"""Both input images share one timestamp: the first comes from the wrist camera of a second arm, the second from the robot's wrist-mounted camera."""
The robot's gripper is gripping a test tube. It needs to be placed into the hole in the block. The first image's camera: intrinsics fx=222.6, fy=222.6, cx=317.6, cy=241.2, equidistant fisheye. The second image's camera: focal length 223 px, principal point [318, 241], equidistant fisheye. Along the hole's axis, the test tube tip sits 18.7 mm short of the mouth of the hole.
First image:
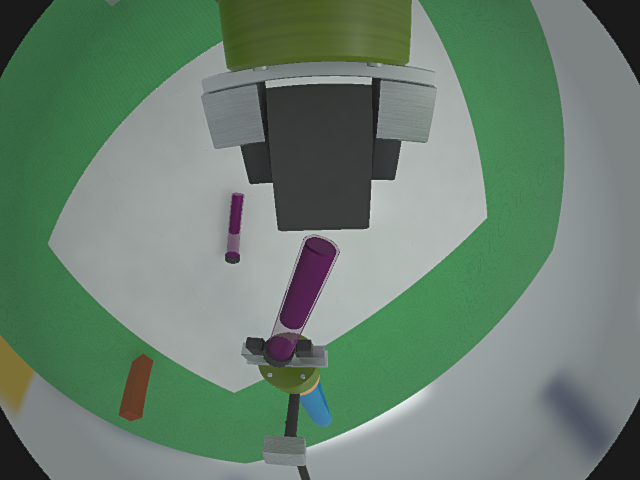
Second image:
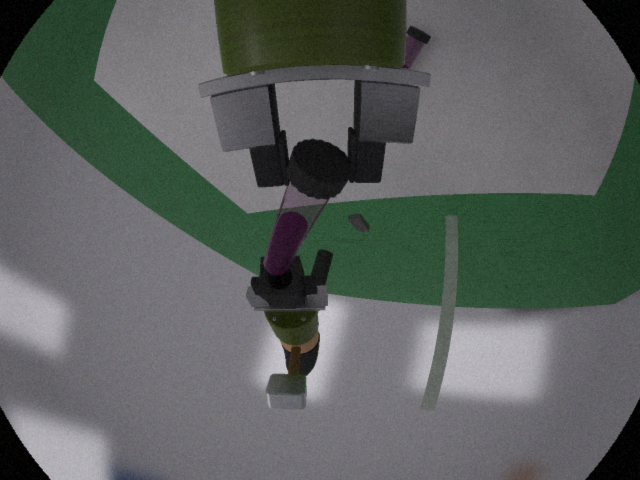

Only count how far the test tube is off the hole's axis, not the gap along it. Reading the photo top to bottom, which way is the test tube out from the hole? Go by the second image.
Toward the top
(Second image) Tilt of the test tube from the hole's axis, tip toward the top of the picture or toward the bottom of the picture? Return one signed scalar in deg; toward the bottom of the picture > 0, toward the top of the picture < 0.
+2
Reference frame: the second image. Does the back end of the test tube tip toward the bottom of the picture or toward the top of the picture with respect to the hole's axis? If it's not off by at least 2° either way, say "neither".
up
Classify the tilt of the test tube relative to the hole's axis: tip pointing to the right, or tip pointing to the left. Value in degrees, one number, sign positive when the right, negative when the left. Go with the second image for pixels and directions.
-21
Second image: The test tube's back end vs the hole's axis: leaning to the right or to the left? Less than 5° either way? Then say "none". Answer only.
right
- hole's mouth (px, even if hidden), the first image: [321, 216]
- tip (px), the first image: [322, 244]
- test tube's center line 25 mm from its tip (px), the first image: [308, 277]
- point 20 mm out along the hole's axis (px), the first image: [322, 251]
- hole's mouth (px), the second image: [279, 276]
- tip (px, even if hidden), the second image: [275, 263]
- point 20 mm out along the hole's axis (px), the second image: [275, 269]
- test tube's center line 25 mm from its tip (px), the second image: [280, 251]
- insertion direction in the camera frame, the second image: [0.03, 0.43, 0.90]
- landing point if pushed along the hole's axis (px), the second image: [279, 270]
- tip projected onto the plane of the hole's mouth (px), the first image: [321, 212]
